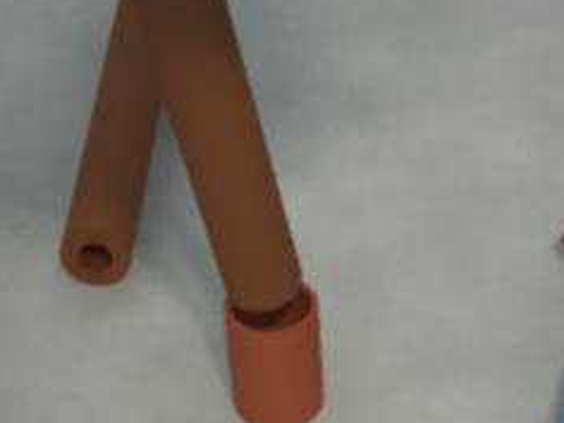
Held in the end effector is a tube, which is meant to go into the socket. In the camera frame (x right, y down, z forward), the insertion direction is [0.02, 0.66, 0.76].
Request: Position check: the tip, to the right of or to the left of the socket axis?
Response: Left

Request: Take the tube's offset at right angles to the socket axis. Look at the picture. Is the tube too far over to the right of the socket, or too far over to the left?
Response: left

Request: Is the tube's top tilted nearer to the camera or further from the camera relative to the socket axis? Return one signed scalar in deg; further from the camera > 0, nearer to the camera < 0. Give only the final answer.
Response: -4

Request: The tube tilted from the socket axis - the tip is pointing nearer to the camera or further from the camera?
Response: Further

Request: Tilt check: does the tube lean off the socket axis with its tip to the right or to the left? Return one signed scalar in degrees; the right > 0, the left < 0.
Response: 9

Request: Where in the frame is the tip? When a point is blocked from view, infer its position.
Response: (264, 283)

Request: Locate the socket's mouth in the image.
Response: (271, 304)

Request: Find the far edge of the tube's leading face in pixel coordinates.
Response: (261, 256)

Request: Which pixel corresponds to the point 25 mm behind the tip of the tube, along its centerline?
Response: (236, 191)

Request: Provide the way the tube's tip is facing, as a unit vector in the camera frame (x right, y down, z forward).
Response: [0.17, 0.57, 0.80]

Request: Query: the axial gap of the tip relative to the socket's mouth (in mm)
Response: 4.1

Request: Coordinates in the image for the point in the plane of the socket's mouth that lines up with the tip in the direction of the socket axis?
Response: (265, 299)
